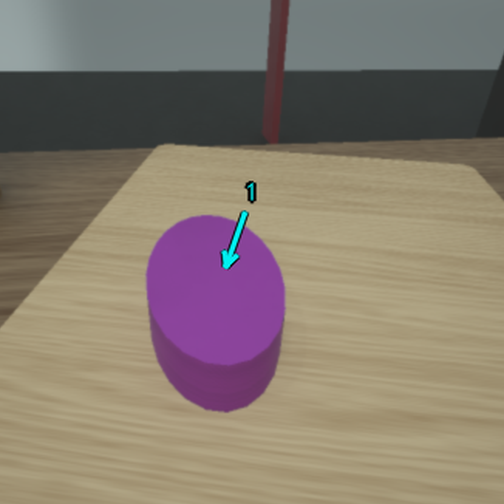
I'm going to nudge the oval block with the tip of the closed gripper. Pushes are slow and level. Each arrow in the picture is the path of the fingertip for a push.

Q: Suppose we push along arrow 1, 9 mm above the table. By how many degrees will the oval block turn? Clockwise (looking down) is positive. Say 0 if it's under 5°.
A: 0
